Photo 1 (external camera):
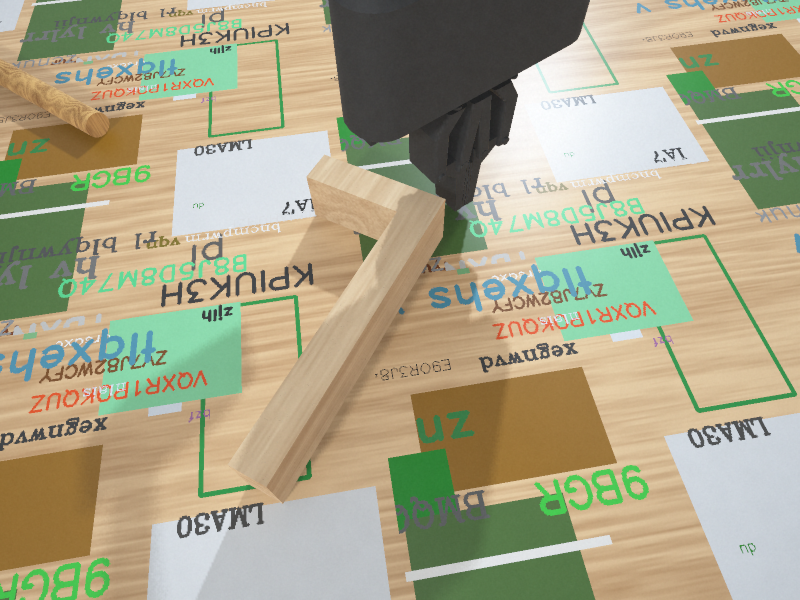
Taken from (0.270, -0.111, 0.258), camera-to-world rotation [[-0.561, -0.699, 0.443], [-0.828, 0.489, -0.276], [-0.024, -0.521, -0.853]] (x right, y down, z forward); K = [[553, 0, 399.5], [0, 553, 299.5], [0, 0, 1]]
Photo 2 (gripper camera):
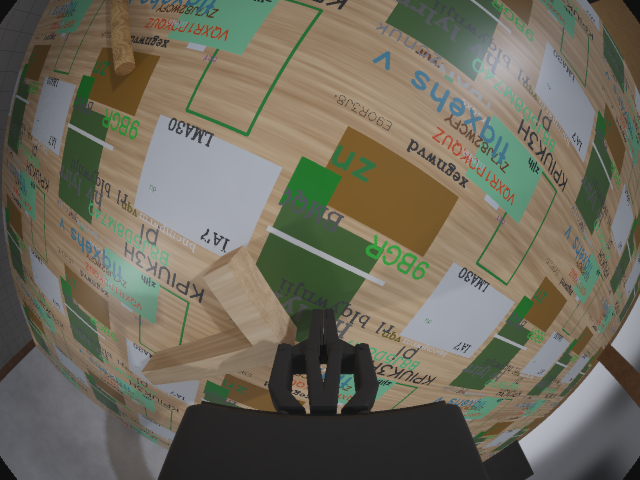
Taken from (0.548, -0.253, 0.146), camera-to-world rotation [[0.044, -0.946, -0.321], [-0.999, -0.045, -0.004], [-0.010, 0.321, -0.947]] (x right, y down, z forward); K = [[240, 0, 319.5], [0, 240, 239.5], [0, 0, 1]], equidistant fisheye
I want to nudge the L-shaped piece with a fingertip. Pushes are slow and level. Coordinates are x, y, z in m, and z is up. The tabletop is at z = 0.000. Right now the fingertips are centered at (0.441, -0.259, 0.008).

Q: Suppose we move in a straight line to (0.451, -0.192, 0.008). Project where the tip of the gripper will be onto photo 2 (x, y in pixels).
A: (232, 302)

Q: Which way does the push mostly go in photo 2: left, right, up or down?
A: left

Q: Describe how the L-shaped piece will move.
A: It slides, and turns counterclockwise by about 15° (seen from above).
